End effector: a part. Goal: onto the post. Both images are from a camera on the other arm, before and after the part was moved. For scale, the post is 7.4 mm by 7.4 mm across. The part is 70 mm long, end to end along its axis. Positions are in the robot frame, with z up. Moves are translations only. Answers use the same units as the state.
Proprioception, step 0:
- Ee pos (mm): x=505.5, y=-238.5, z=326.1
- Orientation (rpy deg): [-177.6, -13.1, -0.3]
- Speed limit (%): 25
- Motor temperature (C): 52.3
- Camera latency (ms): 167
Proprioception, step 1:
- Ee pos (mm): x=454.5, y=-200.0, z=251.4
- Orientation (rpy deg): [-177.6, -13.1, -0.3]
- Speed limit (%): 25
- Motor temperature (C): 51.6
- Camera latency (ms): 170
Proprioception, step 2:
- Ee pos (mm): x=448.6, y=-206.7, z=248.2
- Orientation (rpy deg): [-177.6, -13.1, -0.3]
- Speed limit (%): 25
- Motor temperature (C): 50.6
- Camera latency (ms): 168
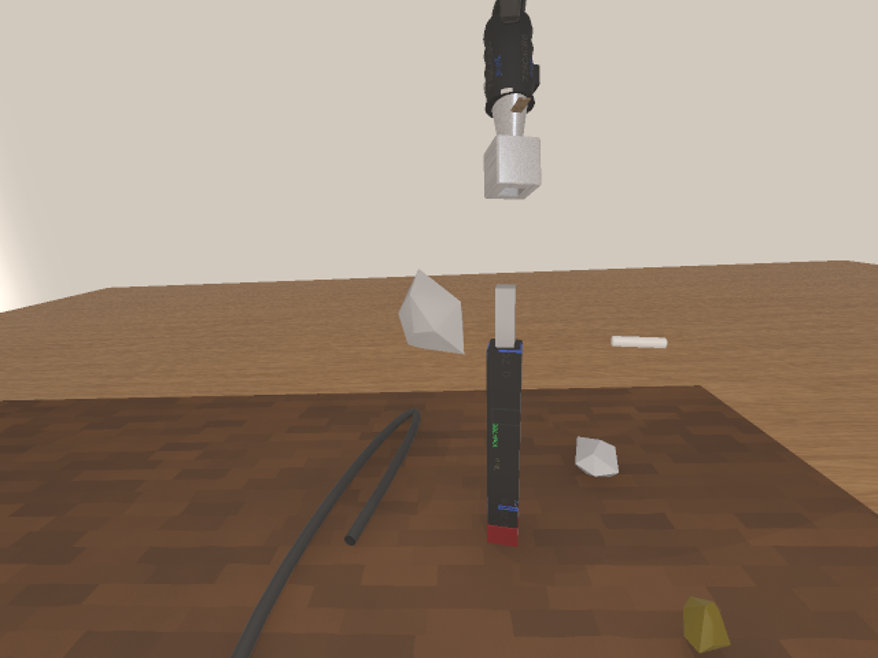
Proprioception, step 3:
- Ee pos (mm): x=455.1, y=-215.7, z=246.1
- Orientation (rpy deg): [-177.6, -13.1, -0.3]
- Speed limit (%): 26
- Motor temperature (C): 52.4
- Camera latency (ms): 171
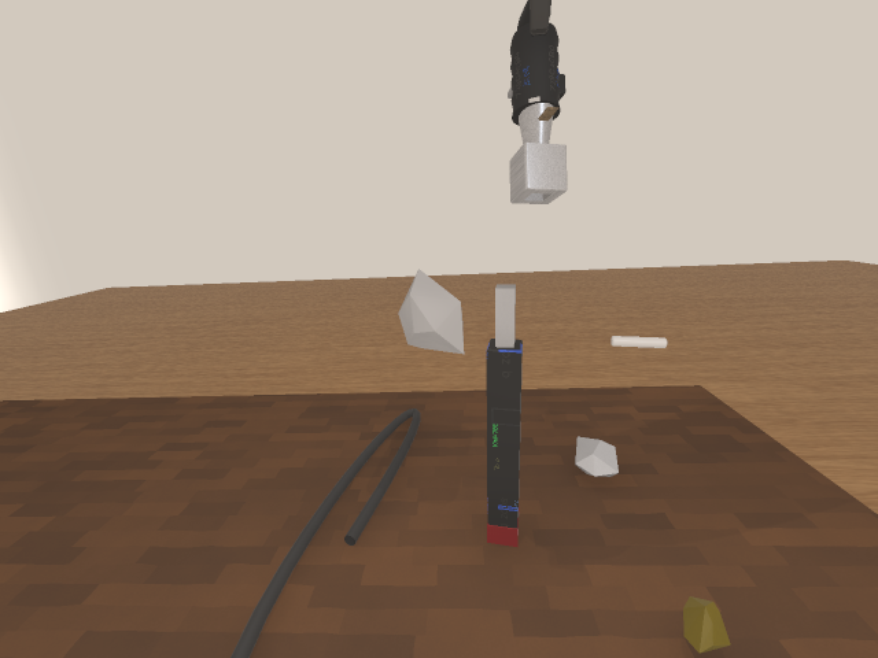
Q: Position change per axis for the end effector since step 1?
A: x=0.6, y=-15.7, z=-5.3

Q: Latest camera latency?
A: 171 ms
